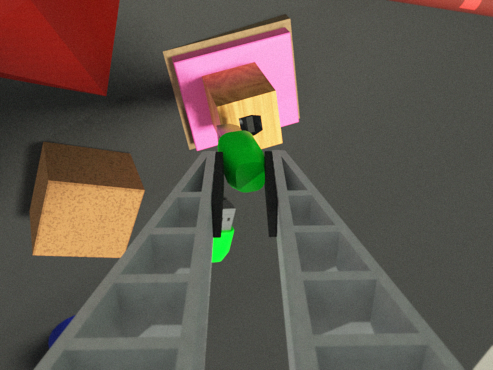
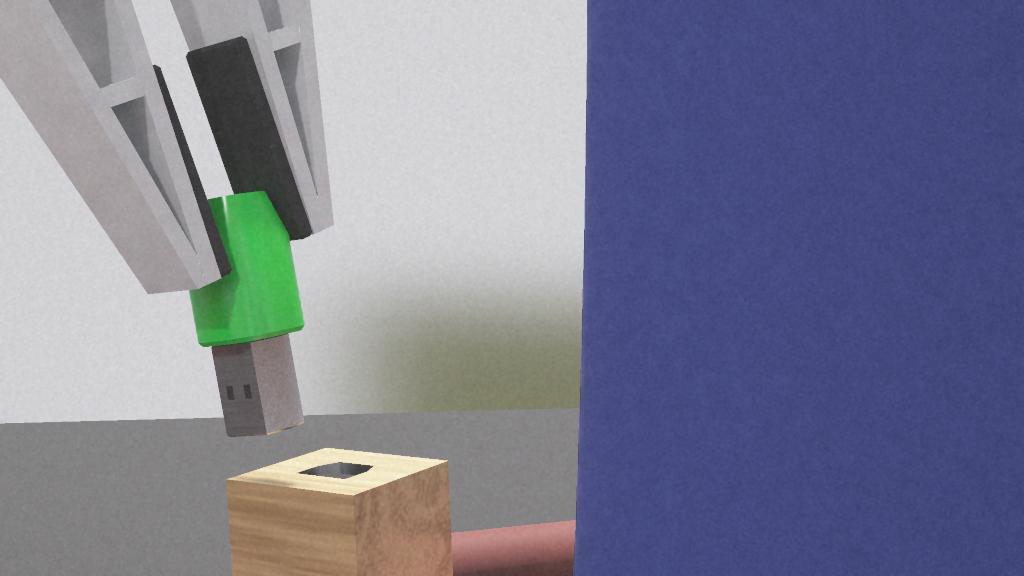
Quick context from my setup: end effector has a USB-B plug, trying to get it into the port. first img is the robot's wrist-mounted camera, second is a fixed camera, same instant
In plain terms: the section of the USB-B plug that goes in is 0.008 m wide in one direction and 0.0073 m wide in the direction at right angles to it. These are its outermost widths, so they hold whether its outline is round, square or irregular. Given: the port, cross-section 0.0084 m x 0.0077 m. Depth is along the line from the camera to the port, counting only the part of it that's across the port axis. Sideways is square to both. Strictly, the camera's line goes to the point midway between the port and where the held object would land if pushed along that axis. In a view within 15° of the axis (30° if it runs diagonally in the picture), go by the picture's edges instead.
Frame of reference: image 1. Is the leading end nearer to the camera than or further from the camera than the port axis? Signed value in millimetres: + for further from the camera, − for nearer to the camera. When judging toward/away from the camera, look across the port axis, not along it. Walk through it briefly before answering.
Image 1: leading end at (228, 135), port at (251, 125)
Image 2: leading end at (269, 430), port at (338, 469)
Let g be the gap along the axis, d the offset away from image 1's camera, and s the offset to the right in image 1
s ≈ -8.2 mm
In image 1 it looks -1.1 mm out along the axis: 0.56 g + 0.83 d + 0.04 s = -1.1
In image 2 it looks 5.6 mm out along the axis: 0.98 g - 0.09 d + 0.2 s = 5.6
Solving: g = 6.9 mm, d = -5.6 mm
=> -5.6
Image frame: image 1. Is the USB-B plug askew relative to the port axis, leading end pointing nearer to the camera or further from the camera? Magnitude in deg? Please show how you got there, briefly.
Leading end at (228, 135)
30 mm back along its center line: (250, 176)
If it were straight, that would be at (254, 189)
The difference has a component of 12.2 px nearer to the camera
At about 2.81 px/mm, that's 12.2 / 2.81 = 4.3 mm
Its tail end leans asin(4.3 / 30) = 8° that way, so its leading end points further from the camera
=> Further, 8°
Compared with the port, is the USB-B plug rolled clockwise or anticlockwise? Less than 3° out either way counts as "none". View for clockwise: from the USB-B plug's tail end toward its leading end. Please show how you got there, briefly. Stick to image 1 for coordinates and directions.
Across its leading end, its midline runs from (217, 136) to (239, 133)
Matched to the port, that would run from (217, 138) to (239, 132)
So it's rolled about 8° clockwise
=> Clockwise
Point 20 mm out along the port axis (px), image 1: (269, 157)
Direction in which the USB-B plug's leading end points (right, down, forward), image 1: [-0.23, -0.46, 0.86]
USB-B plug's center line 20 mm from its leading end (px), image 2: (241, 276)
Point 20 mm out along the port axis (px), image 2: (330, 320)
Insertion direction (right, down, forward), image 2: [0.04, 0.99, 0.11]
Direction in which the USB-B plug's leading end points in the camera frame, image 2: [0.17, 0.98, 0.04]
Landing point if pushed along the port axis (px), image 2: (272, 482)
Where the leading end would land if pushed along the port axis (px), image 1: (223, 124)
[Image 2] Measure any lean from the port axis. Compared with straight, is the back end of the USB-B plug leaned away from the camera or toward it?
Away from the camera
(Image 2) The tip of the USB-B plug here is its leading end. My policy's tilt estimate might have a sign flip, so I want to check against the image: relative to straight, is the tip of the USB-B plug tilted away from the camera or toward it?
The tip is tilted toward the camera.
